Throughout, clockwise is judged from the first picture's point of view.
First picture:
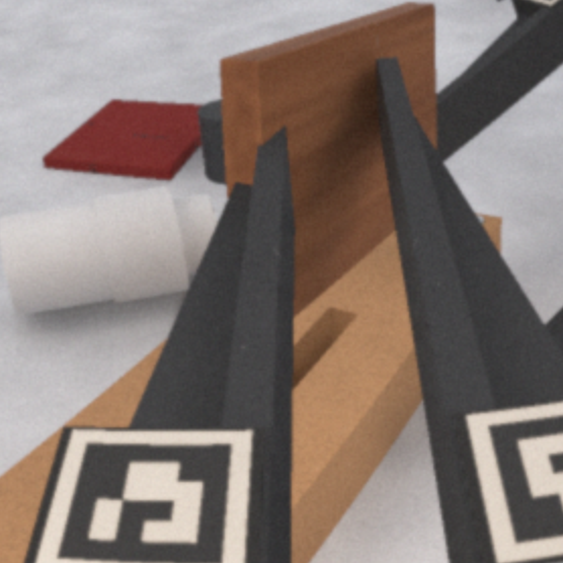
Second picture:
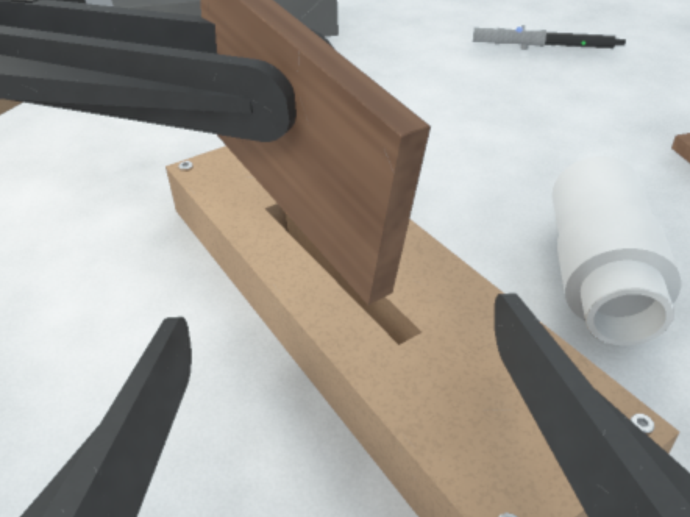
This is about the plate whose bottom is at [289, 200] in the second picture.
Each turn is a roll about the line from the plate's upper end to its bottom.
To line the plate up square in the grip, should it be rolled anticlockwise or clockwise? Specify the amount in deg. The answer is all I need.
27° anticlockwise
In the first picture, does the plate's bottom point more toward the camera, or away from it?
away
